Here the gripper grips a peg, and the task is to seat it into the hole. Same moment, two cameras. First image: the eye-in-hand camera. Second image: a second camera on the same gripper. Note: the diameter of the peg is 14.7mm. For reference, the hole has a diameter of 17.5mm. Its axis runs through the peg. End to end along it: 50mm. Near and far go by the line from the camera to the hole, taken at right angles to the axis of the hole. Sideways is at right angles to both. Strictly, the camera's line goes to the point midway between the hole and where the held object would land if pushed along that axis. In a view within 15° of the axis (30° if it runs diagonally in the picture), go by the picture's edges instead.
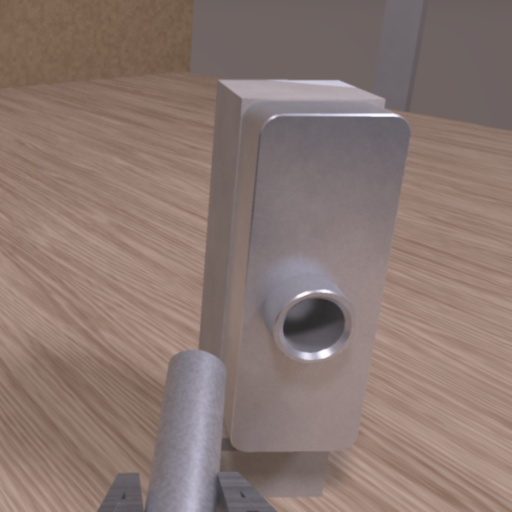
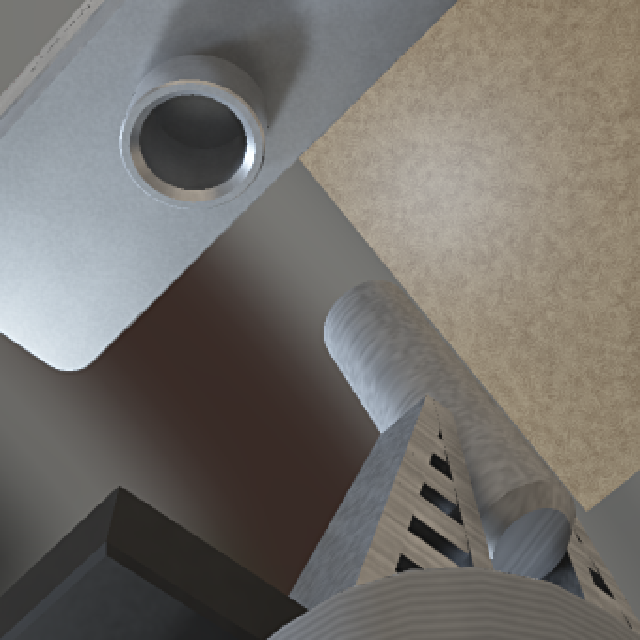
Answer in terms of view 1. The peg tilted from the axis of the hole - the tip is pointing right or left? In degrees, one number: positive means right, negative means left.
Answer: 19

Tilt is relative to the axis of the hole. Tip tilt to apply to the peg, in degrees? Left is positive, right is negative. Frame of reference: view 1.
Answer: +19°

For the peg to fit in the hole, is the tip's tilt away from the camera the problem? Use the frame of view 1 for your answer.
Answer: No

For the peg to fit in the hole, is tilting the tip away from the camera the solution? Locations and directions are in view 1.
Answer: Yes
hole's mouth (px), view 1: [315, 328]
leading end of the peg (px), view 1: [197, 363]
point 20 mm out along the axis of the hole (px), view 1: [343, 370]
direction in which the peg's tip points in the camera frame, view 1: [0.21, -0.57, 0.79]
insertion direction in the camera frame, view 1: [-0.03, -0.34, 0.94]
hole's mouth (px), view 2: [192, 147]
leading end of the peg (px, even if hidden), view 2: [362, 315]
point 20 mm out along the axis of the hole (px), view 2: [176, 213]
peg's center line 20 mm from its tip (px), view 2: [418, 392]
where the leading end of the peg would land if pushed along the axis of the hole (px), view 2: [359, 264]
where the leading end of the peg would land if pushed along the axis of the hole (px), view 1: [189, 334]
